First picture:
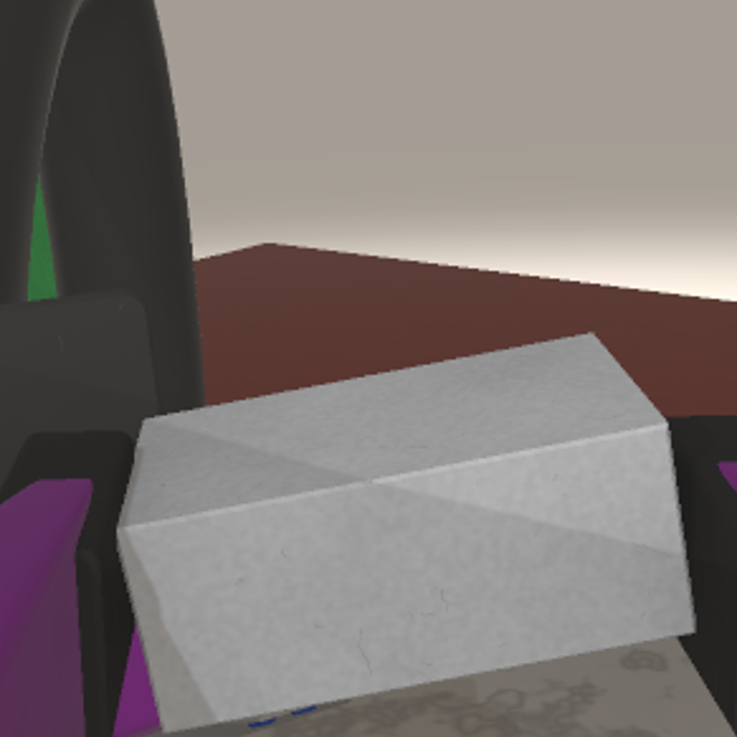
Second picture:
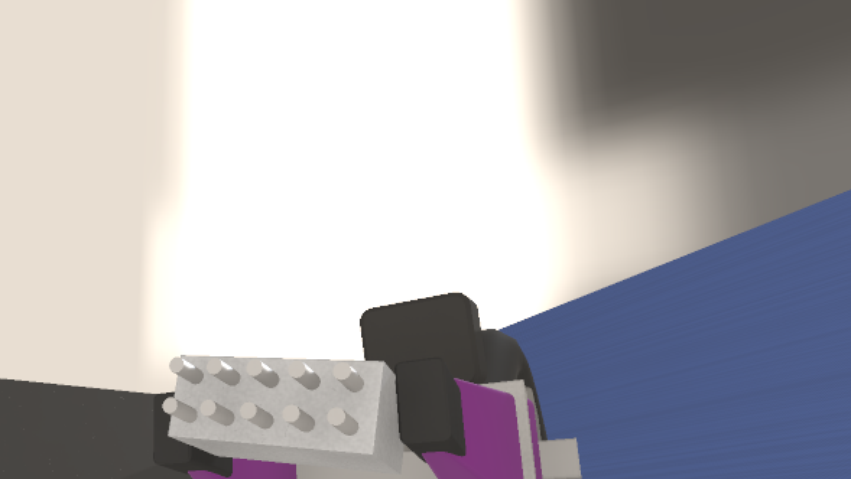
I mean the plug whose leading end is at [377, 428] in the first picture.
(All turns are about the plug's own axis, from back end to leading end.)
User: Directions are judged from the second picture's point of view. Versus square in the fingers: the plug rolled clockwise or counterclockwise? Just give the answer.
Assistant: clockwise
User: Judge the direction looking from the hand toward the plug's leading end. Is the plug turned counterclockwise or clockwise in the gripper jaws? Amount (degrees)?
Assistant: counterclockwise, 10°
